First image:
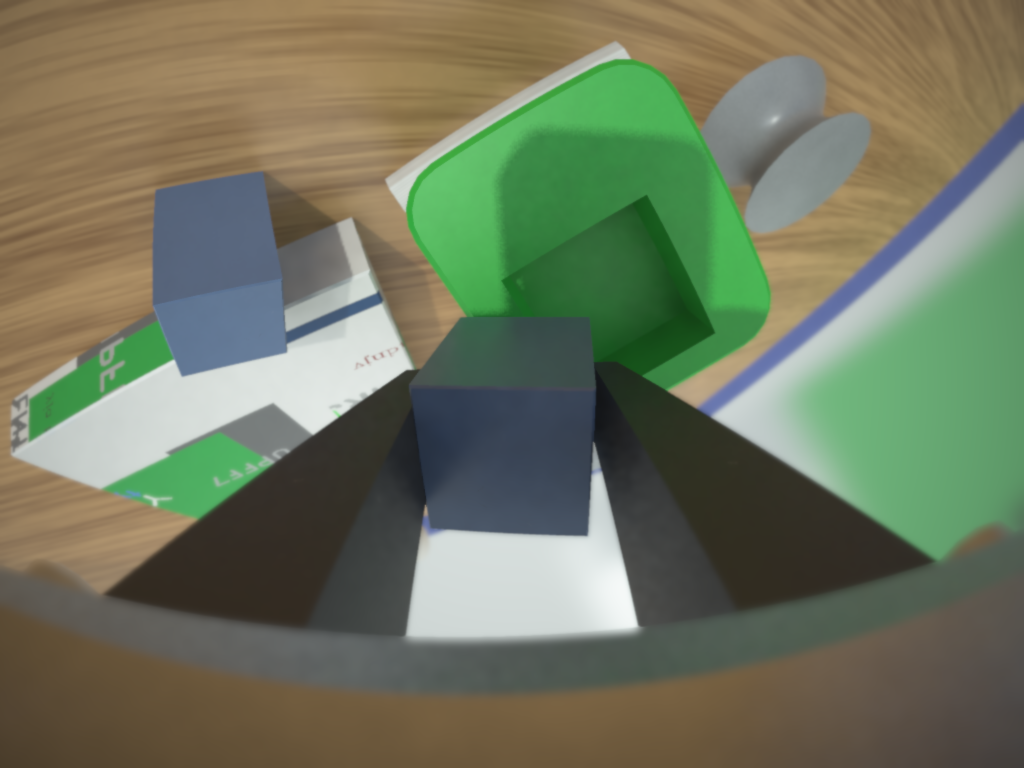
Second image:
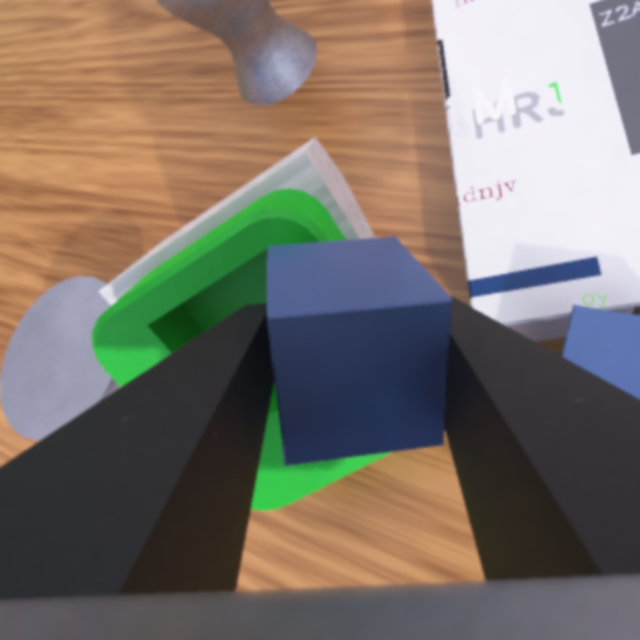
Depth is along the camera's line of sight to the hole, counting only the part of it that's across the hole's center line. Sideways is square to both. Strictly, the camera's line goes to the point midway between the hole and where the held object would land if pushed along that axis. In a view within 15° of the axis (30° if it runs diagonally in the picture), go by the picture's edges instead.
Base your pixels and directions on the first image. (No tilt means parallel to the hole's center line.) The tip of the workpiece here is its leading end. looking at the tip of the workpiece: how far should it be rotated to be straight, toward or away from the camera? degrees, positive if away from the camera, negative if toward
-3°

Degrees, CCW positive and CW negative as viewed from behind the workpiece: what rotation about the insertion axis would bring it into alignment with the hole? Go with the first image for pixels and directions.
30°

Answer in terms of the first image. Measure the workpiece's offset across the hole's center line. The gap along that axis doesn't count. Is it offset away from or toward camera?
Away

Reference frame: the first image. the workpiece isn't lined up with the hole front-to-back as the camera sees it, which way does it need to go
forward, toward the camera

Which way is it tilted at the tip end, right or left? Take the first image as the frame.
right

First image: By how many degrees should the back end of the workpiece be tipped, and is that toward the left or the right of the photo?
7°, toward the right.

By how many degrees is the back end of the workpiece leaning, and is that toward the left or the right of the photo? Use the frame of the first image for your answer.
7°, toward the left.

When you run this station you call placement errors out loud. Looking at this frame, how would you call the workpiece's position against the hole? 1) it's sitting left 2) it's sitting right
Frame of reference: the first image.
1

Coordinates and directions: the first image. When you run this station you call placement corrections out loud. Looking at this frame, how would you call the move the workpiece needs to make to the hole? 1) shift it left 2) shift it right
2
